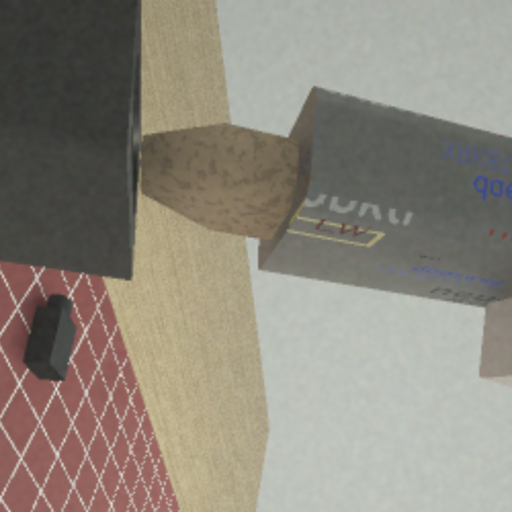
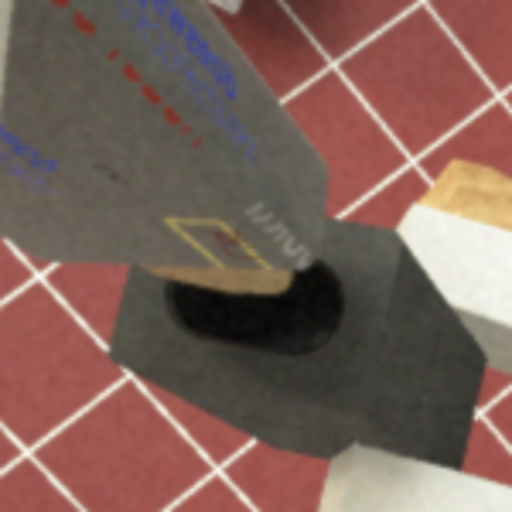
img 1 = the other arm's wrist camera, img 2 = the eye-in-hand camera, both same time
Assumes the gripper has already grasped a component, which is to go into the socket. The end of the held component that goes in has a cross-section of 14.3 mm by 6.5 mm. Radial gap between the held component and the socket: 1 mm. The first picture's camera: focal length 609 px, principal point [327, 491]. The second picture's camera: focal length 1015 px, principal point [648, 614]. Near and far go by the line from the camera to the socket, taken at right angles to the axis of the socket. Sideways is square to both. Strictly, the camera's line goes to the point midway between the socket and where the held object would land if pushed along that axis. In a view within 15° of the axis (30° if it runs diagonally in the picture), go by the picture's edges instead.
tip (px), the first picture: [141, 165]
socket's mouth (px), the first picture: [135, 143]
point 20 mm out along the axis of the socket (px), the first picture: [341, 187]
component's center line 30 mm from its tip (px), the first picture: [434, 225]
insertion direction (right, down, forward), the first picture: [-0.96, -0.06, -0.29]
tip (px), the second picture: [252, 274]
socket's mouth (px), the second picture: [253, 297]
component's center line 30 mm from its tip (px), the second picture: [26, 75]
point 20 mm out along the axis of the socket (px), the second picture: [124, 189]
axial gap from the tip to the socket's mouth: 0.6 mm
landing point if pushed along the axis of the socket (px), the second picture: [255, 277]
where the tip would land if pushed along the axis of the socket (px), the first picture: [134, 164]

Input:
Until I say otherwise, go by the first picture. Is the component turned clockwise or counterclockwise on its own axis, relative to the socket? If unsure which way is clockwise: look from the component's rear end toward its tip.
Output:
counterclockwise

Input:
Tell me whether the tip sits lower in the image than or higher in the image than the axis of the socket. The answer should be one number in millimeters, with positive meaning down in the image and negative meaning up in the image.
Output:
1.7

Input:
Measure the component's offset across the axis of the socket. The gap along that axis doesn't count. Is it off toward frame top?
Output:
No

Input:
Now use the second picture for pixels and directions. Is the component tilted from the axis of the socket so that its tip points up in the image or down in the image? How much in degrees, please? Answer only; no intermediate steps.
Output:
0 degrees
